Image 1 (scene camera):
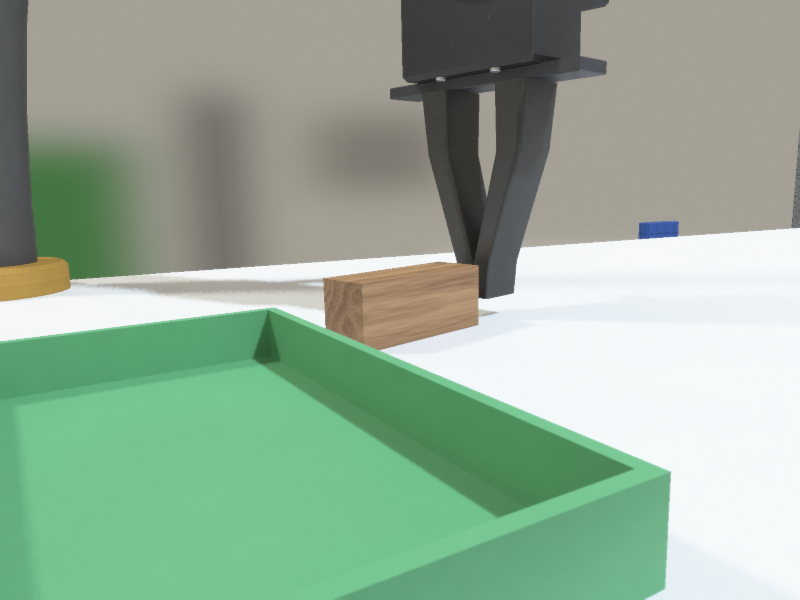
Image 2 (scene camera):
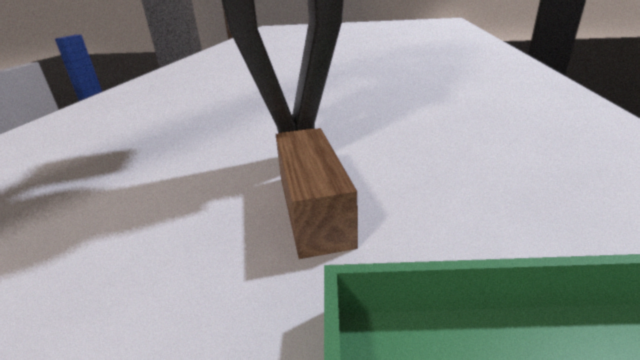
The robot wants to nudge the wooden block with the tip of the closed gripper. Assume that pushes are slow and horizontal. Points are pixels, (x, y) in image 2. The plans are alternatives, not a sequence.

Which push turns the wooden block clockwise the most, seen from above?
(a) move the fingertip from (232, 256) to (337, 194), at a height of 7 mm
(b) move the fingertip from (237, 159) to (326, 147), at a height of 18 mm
(b)

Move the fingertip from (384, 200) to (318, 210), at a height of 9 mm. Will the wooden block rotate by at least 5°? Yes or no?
Yes

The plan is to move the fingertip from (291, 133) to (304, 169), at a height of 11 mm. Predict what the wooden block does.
It slides along with almost no turn.

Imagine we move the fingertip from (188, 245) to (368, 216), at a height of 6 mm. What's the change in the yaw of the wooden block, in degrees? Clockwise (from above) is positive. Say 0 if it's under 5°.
-60

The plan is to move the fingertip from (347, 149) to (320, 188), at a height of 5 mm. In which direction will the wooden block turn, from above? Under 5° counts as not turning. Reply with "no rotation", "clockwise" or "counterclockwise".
counterclockwise

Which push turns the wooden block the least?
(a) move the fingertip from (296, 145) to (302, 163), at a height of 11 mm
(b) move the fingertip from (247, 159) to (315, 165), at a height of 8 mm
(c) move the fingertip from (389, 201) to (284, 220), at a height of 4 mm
(a)
